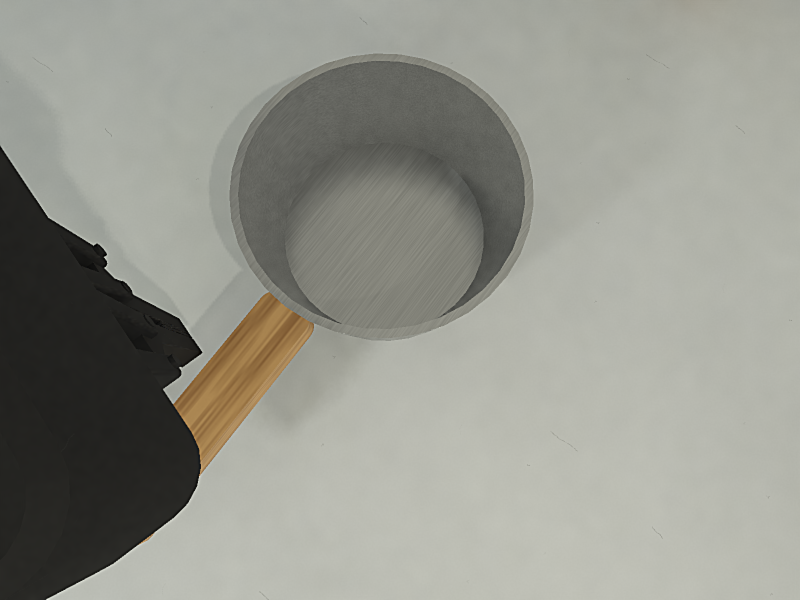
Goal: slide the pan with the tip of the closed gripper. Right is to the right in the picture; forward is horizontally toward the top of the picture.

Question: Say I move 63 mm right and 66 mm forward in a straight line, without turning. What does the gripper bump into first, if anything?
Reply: The pan
